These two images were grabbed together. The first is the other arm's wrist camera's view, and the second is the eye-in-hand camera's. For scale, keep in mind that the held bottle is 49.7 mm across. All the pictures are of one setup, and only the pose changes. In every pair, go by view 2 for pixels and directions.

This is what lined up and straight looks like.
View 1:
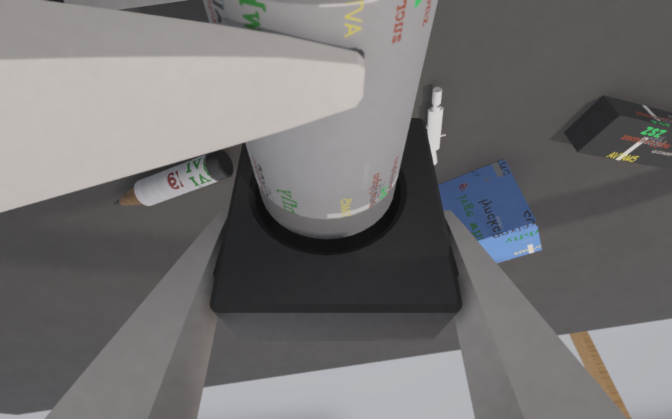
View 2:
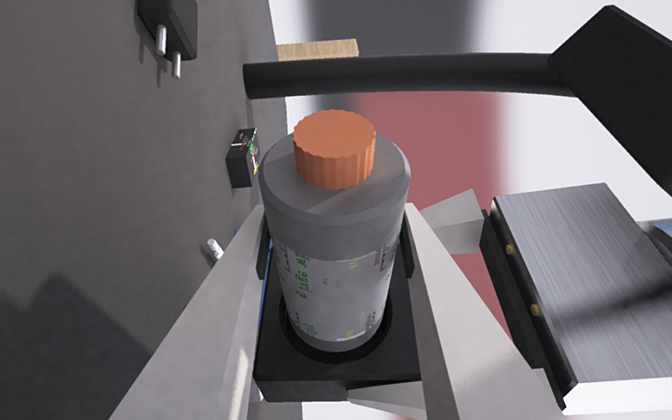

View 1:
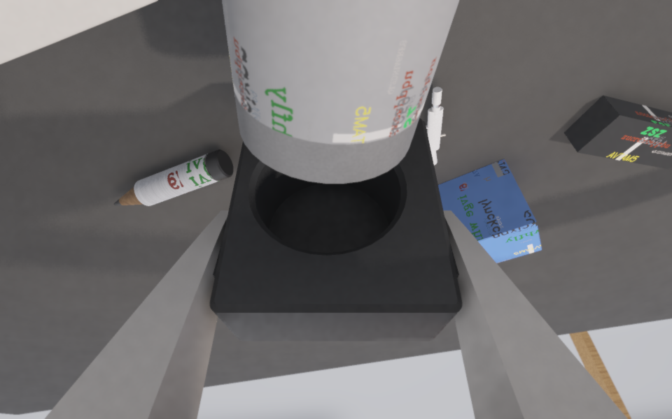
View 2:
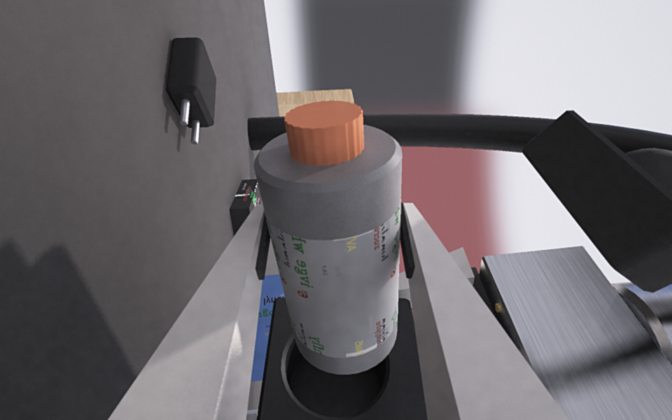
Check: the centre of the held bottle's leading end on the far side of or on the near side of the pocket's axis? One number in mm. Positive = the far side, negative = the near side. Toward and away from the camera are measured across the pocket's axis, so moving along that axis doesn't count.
+1
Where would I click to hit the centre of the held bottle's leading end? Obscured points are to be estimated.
x=345, y=328
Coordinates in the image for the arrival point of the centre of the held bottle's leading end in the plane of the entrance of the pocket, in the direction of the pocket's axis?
x=343, y=360
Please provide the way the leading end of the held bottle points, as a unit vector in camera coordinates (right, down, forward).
[0.08, 0.82, 0.57]
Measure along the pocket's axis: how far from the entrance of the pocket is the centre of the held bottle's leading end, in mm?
32 mm

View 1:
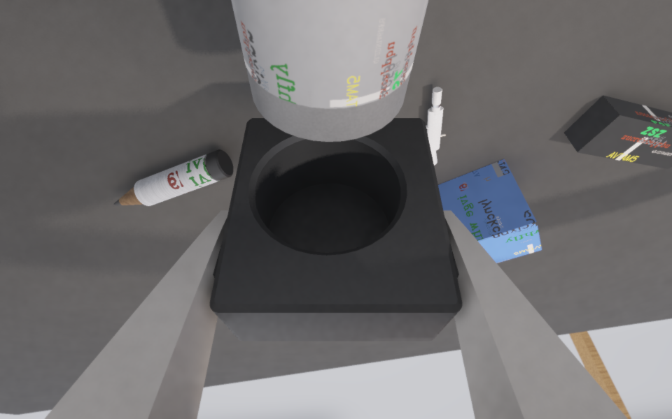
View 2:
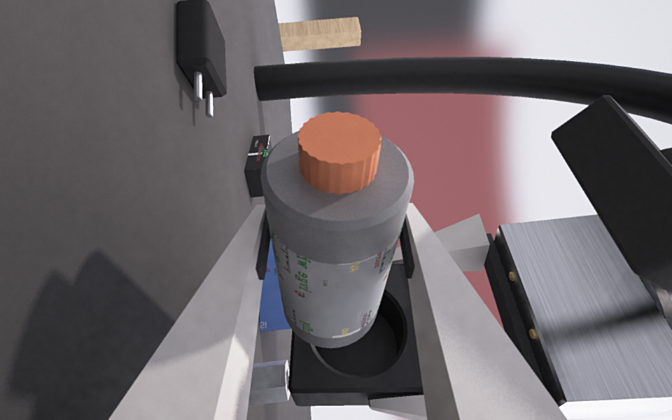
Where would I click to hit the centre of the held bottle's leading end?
x=330, y=301
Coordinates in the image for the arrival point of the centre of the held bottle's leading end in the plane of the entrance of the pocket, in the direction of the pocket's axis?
x=331, y=324
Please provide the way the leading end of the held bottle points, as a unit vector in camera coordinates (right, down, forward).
[-0.04, 0.65, 0.76]
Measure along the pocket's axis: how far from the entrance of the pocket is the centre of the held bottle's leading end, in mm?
31 mm

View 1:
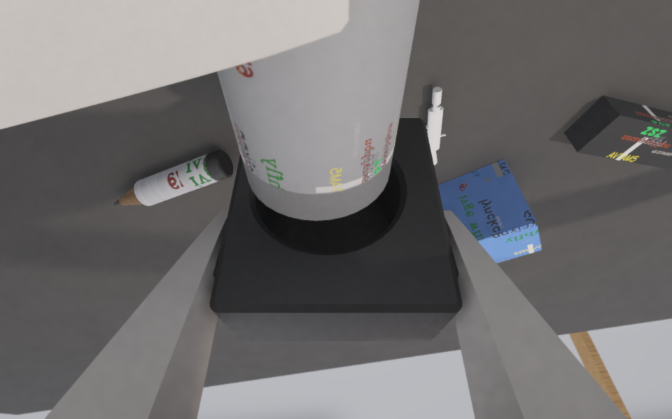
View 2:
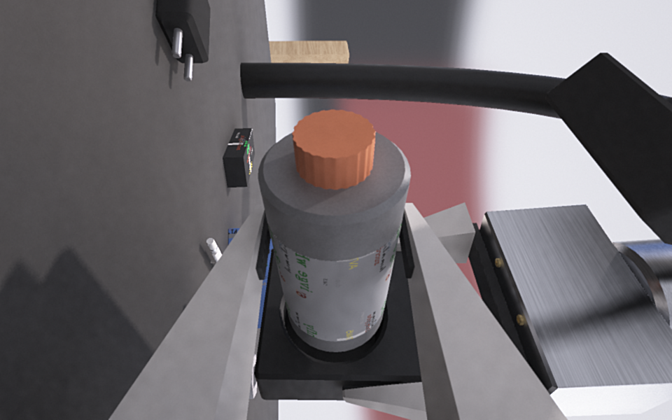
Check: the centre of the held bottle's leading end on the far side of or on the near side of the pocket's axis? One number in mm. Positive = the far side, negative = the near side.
-3
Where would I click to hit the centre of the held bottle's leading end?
x=335, y=305
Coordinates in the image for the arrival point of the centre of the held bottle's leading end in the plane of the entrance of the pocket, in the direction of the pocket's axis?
x=334, y=314
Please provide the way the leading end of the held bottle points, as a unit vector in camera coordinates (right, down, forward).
[0.00, 0.68, 0.73]
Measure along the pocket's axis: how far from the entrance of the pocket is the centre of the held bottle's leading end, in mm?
10 mm
